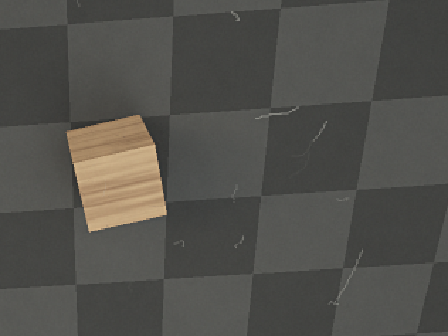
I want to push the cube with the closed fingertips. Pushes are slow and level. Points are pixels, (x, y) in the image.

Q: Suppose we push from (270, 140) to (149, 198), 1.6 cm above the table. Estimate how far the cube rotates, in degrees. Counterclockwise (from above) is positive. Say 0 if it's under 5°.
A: -28

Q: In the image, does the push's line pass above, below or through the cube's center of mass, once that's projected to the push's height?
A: Below it

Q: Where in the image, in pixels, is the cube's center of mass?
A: (114, 171)
